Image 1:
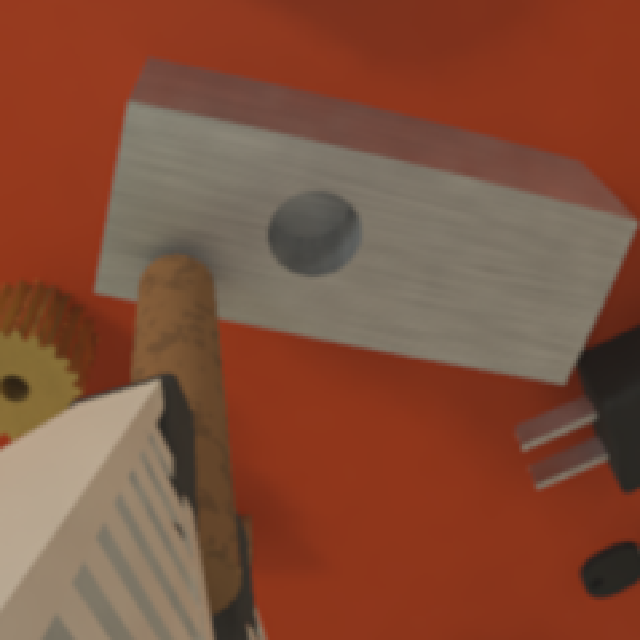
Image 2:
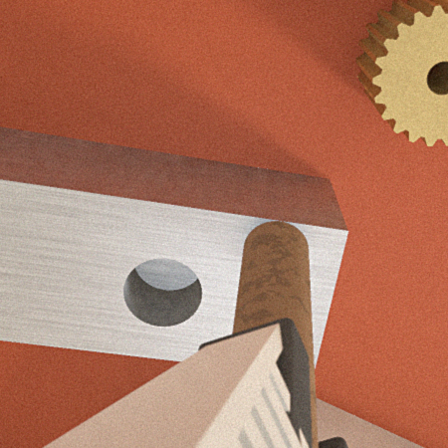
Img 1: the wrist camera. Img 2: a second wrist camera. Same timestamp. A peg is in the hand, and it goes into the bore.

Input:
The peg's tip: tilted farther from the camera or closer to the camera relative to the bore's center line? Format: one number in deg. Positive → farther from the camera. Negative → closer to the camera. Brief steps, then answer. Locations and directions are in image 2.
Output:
Tip at (276, 250)
20 mm back along its center line: (273, 312)
If it were straight, that would be at (283, 308)
The difference has a component of 4.2 px farther from the camera
At about 5.73 px/mm, that's 4.2 / 5.73 = 0.7 mm
Its tail end leans asin(0.7 / 20) = 2° that way, so its tip points closer to the camera
Final answer: -2
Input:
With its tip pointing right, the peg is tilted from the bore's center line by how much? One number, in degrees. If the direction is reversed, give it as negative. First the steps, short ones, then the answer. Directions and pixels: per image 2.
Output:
Tip at (276, 250)
20 mm back along its center line: (273, 312)
If it were straight, that would be at (283, 308)
The difference has a component of 9.5 px left
At about 6.55 px/mm, that's 9.5 / 6.55 = 1.5 mm
Its tail end leans asin(1.5 / 20) = 4° that way, so its tip points right
Final answer: 4
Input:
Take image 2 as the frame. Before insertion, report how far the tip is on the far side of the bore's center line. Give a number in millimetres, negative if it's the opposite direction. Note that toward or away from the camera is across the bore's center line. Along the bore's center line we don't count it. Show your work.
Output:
Image 2: tip at (276, 250), bore at (163, 293)
Image 1: tip at (176, 289), bore at (315, 234)
Let g be the gap along the axis, d the offset away from image 2's camera, and s the offset to the right in image 2
s ≈ 20.0 mm
In image 2 it looks -10.5 mm out along the axis: 0.5 g + 0.86 d - 0.13 s = -10.5
In image 1 it looks 4.4 mm out along the axis: 0.44 g - 0.86 d - 0.27 s = 4.4
Solving: g = 2.0 mm, d = -10.4 mm
Final answer: -10.4
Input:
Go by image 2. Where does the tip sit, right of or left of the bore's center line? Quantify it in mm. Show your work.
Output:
Tip at (276, 250), bore at (163, 293)
Gap along the axis ≈ 2.1 mm
Pushed straight in, it lands at (275, 245)
Its miss has a component of 110.3 px right
Scale that way ≈ 5.52 px/mm
Offset = 110.3 / 5.52 = 20.0 mm
Final answer: 20.0 mm right
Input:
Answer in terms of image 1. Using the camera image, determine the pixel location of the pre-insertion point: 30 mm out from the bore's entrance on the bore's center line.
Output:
(333, 344)
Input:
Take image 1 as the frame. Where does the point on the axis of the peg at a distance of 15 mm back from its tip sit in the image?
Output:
(176, 340)
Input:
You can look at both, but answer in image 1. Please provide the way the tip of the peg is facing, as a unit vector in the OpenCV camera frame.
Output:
[0.00, -0.40, 0.92]
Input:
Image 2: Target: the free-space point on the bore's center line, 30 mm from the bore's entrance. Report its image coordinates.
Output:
(144, 396)
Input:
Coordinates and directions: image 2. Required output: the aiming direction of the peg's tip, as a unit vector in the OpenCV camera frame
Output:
[0.00, -0.40, 0.92]
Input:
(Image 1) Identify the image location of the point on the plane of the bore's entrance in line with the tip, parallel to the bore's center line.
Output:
(177, 282)
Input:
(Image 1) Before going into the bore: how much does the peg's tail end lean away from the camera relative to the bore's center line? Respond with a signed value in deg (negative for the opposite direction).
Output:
-2
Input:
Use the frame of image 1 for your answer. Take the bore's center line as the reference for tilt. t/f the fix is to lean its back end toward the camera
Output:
false
